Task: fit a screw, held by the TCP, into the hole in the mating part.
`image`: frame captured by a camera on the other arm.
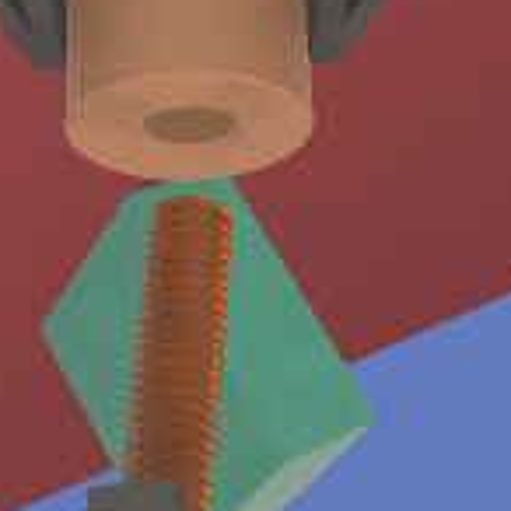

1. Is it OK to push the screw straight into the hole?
Not yet. Tilt the screw's back end 6° right and 4° away from the camera, pivoting on its leading end. Then slide it straight in.

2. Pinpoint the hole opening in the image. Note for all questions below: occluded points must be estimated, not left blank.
(189, 132)

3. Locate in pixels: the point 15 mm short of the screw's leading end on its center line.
(177, 365)

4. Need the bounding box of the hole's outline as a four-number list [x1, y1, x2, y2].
[143, 111, 236, 151]

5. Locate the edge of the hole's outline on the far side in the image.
(190, 151)

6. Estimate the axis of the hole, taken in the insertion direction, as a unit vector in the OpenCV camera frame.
[-0.04, -0.88, 0.48]

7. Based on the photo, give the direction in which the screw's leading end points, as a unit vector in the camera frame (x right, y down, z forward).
[0.06, -0.83, 0.55]

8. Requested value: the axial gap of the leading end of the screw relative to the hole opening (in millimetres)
9

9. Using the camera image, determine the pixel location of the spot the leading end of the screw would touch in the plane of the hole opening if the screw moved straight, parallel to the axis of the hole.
(190, 131)
